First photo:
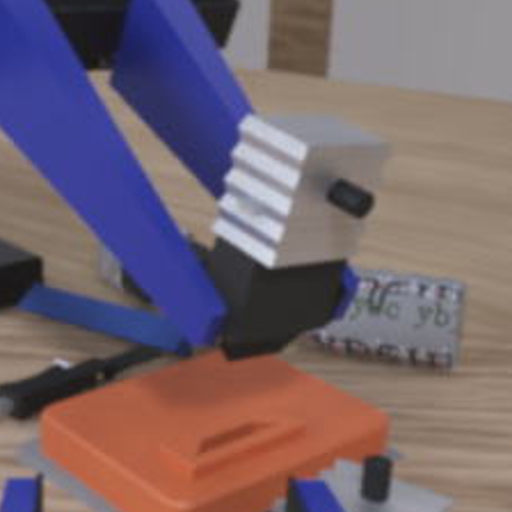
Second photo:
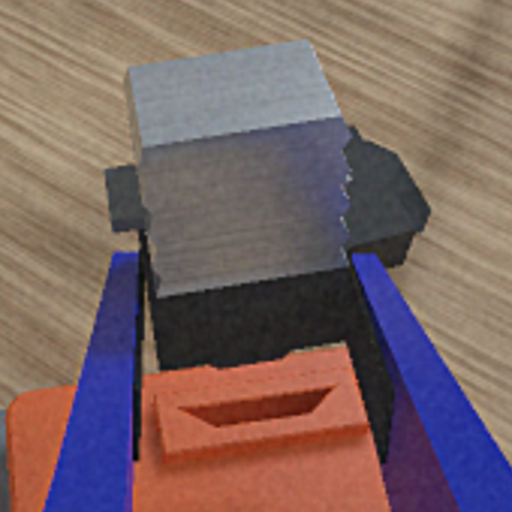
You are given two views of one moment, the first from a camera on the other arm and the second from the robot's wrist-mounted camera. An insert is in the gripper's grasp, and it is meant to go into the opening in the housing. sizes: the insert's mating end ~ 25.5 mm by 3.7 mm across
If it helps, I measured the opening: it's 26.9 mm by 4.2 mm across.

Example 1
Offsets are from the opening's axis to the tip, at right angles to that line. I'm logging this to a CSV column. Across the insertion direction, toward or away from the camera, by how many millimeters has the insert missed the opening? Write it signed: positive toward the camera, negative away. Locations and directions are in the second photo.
2.6

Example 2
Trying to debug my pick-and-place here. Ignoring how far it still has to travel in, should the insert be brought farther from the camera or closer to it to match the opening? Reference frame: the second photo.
Farther

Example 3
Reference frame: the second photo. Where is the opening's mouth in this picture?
(261, 408)

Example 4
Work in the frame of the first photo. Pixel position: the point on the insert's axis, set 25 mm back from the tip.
(281, 252)

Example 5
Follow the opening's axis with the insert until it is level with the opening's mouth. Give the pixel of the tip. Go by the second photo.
(241, 418)

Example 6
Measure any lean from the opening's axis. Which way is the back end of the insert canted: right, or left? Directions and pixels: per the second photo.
It's canted left.

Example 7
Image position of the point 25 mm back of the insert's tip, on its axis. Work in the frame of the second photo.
(241, 245)

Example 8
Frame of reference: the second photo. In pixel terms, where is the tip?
(249, 358)

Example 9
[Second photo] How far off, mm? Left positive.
3.0 mm

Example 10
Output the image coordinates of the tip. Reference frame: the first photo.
(250, 355)

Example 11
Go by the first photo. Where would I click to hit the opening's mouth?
(234, 433)

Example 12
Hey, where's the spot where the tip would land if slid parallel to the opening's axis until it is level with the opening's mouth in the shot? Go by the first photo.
(242, 426)

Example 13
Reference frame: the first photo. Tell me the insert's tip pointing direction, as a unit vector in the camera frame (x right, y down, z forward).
[-0.19, 0.87, 0.45]

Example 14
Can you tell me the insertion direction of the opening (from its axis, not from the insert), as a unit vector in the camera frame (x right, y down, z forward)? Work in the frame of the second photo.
[-0.02, 0.72, 0.70]

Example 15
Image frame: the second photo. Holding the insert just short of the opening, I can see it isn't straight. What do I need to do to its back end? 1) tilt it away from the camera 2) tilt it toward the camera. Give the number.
2

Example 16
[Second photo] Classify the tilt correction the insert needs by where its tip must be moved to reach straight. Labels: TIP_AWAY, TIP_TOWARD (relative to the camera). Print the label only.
TIP_AWAY
